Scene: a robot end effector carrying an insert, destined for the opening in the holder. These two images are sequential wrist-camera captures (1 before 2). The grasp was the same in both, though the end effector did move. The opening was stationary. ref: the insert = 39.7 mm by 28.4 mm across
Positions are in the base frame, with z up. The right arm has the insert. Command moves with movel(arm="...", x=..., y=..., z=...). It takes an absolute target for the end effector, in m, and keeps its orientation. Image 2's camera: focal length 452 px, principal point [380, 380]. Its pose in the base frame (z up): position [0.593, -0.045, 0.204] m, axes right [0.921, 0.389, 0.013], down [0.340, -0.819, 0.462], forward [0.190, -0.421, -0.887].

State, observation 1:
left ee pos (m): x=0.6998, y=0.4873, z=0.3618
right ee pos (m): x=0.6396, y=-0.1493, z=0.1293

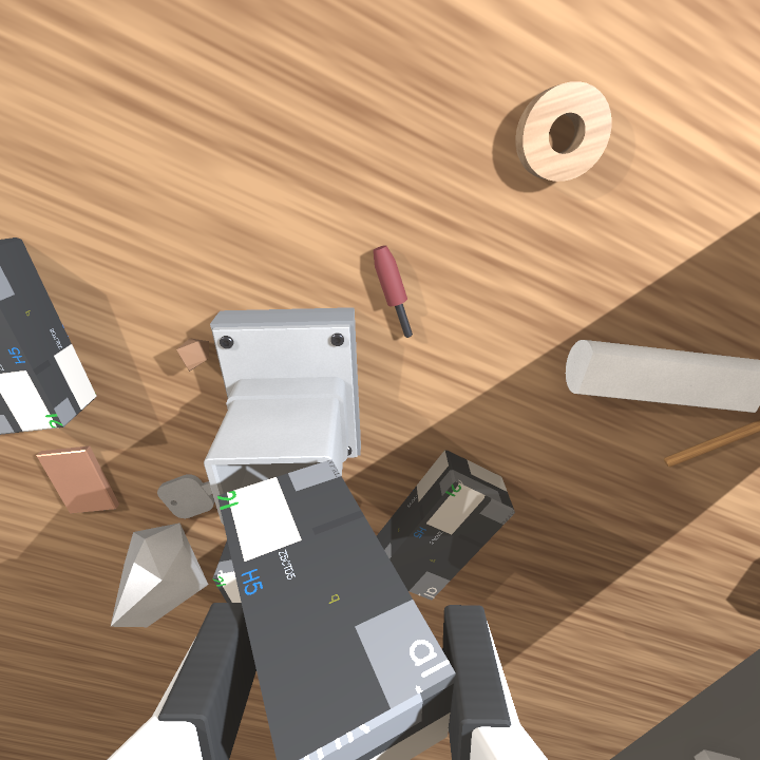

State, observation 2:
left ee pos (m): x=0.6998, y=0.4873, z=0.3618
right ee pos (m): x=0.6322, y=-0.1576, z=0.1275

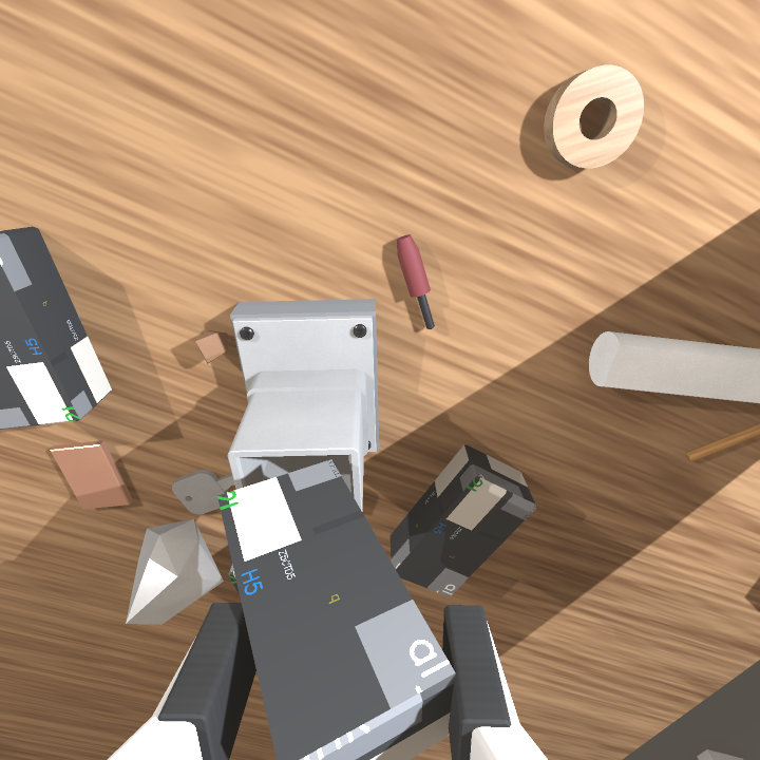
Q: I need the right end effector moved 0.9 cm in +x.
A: movel(arm="right", x=0.6412, y=-0.1576, z=0.1275)
